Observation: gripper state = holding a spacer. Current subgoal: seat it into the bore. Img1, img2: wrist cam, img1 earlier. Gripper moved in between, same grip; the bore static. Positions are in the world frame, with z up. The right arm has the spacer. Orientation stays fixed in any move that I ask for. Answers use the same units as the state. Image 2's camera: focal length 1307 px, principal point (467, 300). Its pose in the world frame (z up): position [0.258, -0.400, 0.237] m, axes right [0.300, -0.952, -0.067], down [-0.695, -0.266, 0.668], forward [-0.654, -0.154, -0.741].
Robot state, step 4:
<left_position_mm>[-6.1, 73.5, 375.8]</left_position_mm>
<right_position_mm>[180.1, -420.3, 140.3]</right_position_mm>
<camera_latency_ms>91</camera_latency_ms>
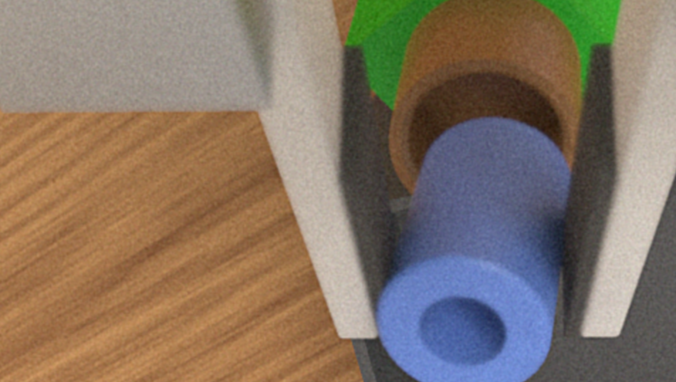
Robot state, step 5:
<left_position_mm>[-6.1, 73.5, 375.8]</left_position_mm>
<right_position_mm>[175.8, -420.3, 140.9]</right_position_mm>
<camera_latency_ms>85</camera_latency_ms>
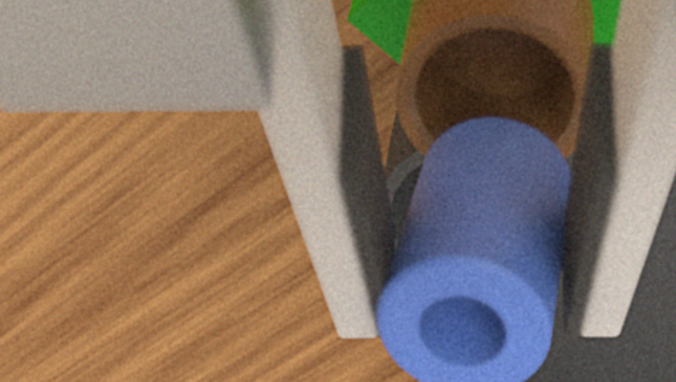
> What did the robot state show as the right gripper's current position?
[175.8, -420.3, 140.9]

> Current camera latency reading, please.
85 ms

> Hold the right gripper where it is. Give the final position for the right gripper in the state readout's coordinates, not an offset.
[175.8, -420.3, 140.9]
